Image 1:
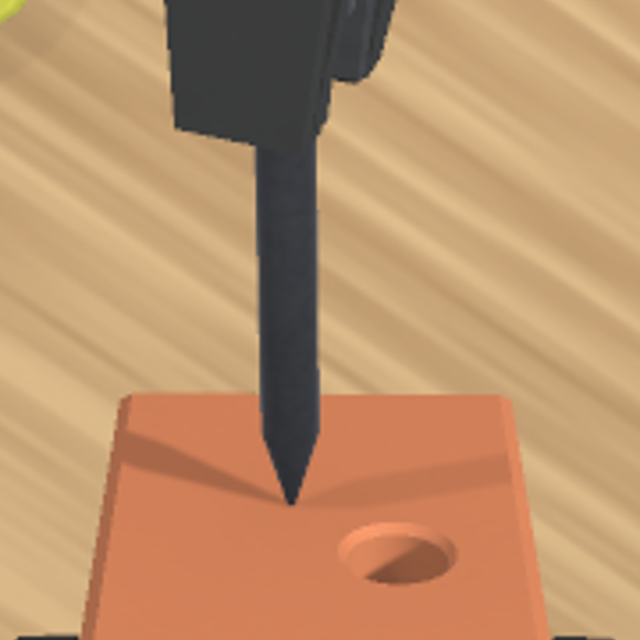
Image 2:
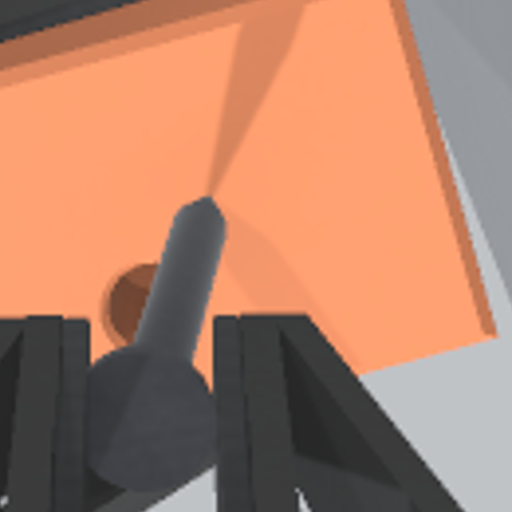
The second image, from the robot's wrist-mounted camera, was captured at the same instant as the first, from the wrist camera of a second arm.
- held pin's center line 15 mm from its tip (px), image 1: [287, 287]
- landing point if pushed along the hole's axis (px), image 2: [208, 198]
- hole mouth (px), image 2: [153, 309]
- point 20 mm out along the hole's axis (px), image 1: [401, 234]
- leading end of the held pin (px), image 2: [208, 199]

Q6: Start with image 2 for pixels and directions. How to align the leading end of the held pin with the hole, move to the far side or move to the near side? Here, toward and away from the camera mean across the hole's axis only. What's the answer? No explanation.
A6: far side

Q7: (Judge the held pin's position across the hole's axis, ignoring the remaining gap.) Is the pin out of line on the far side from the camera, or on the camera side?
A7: On the camera side, 8 mm.
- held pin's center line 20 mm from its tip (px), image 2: [172, 320]
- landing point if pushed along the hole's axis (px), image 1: [291, 505]

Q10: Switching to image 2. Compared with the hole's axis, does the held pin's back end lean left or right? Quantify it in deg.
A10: 6° left

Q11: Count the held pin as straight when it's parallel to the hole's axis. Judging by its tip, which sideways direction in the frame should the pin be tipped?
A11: Left

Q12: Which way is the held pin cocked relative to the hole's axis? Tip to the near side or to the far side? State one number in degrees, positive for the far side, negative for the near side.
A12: -1

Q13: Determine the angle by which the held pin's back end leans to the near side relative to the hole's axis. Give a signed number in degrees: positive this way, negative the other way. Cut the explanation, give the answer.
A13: -1
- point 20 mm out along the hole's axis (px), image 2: [146, 439]
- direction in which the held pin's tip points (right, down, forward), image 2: [0.11, -0.11, 0.99]
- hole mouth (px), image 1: [397, 552]
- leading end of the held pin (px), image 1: [291, 503]
